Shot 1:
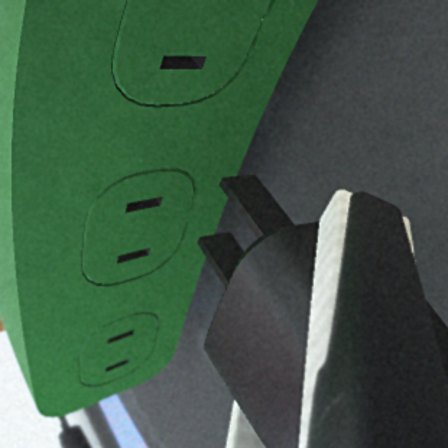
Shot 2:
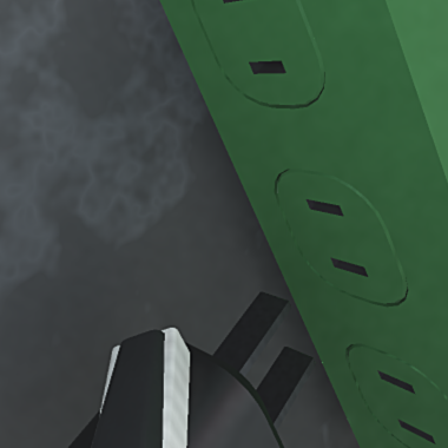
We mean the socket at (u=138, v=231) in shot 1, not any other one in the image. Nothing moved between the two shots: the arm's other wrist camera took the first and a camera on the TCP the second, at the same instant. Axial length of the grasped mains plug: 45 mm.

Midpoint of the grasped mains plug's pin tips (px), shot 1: (223, 208)
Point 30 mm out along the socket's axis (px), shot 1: (220, 360)
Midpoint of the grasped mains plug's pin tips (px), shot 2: (289, 326)
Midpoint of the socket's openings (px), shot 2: (336, 237)
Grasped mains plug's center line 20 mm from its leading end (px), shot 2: (219, 430)
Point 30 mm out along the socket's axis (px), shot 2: (226, 389)
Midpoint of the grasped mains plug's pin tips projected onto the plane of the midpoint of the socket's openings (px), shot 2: (320, 281)
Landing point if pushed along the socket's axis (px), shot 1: (194, 170)
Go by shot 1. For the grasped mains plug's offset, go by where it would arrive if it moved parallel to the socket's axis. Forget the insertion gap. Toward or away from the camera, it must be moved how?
Away from the camera
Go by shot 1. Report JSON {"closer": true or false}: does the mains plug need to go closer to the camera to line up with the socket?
{"closer": false}
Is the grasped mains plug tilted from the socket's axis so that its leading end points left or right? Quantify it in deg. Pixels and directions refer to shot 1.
Right, 2.2°
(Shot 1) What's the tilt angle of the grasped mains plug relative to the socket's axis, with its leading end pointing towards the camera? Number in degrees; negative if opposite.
-0.8
